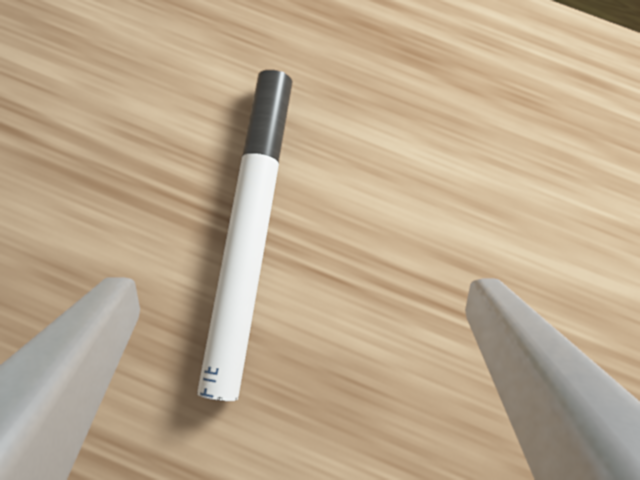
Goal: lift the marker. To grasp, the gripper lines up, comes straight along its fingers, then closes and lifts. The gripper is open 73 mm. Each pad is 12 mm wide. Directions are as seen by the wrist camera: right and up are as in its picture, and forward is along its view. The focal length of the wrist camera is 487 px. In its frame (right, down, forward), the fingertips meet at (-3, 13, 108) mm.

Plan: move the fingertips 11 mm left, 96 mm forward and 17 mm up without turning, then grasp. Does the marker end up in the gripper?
Yes
